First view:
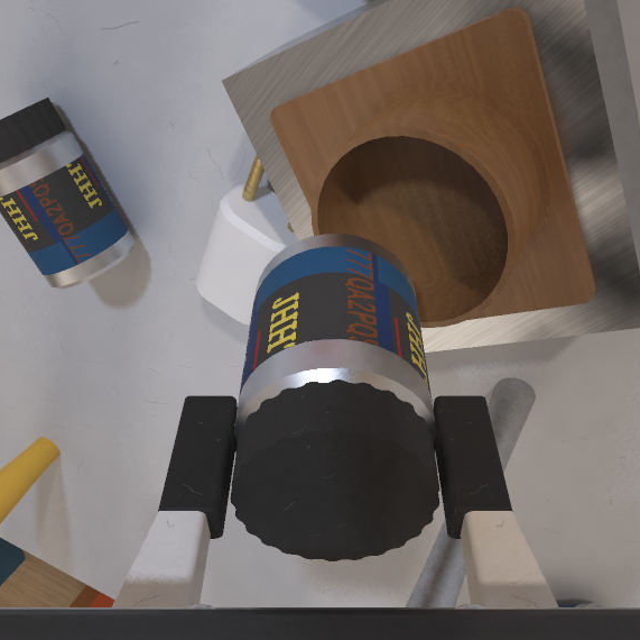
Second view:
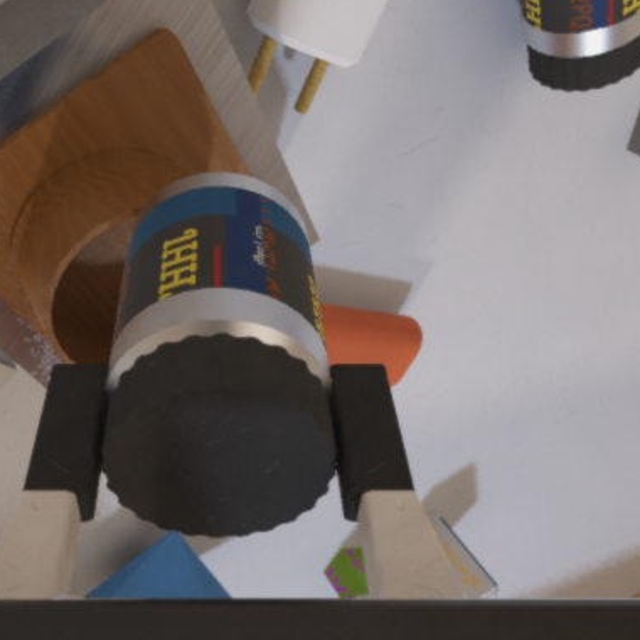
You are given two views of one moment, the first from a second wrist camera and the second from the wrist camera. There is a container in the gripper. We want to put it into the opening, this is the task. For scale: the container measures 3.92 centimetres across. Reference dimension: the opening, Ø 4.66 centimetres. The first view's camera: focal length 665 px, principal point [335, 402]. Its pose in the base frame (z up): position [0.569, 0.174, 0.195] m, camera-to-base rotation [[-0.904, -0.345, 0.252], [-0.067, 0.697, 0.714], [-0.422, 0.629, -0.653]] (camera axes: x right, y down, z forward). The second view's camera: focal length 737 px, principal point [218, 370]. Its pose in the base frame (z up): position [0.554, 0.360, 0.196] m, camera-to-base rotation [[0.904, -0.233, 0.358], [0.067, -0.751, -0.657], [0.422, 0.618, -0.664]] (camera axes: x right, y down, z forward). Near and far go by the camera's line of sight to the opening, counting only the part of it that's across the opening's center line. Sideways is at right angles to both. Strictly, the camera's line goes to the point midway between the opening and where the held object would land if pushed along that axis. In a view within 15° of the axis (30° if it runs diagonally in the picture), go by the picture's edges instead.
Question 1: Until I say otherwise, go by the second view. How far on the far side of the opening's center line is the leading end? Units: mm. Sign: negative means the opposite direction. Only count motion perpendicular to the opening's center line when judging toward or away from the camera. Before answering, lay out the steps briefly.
The second view: leading end at [218, 248], opening at [148, 300]
The first view: leading end at [335, 301], opening at [407, 237]
Let g be the gap along the axis, d the offset away from the second view's camera, and s the offset to the right in the second view
s ≈ 20.0 mm
In the second view it looks -1.2 mm out along the axis: 0.65 g + 0.75 d - 0.07 s = -1.2
In the first view it looks 22.5 mm out along the axis: 0.57 g - 0.47 d + 0.68 s = 22.5
Solving: g = 9.2 mm, d = -7.7 mm
Answer: -7.7
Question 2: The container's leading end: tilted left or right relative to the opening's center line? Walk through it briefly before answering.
Leading end at [218, 248]
50 mm back along its center line: [218, 415]
If it were straight, that would be at [339, 394]
The difference has a component of 109.9 px left
At about 5.8 px/mm, that's 109.9 / 5.8 = 18.9 mm
Its back end leans asin(18.9 / 50) = 22° that way, so its leading end points right
Answer: right
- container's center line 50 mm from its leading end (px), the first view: [335, 452]
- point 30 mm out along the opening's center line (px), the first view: [355, 306]
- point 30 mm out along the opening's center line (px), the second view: [199, 380]
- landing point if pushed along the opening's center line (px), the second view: [201, 228]
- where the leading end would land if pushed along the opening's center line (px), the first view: [350, 282]
